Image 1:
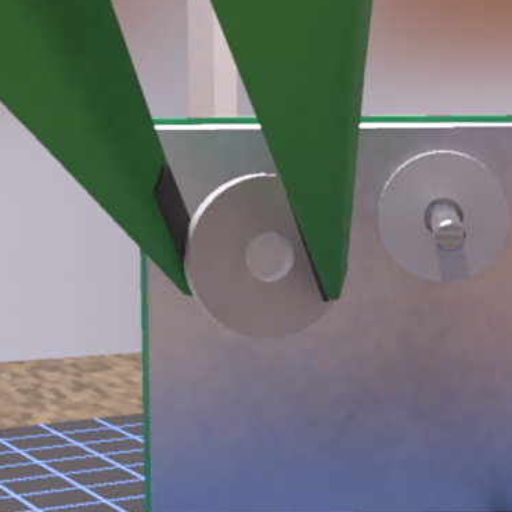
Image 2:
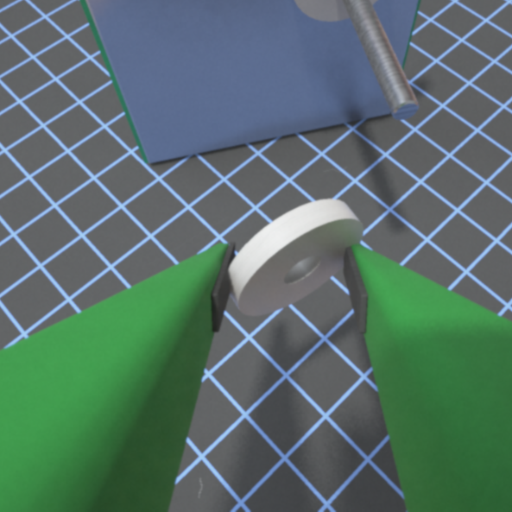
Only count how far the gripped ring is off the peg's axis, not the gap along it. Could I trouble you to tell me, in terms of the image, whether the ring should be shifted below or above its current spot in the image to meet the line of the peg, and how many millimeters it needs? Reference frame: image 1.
Above, 1 mm
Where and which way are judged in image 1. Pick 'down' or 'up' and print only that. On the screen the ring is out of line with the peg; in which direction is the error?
down
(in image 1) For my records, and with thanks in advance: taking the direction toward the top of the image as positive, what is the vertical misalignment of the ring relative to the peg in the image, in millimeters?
-1 mm
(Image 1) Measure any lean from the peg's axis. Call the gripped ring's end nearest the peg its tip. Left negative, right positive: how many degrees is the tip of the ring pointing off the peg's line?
-18°
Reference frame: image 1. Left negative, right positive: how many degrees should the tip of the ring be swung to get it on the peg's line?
18°
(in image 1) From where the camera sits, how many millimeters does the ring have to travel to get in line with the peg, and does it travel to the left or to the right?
38 mm, to the right
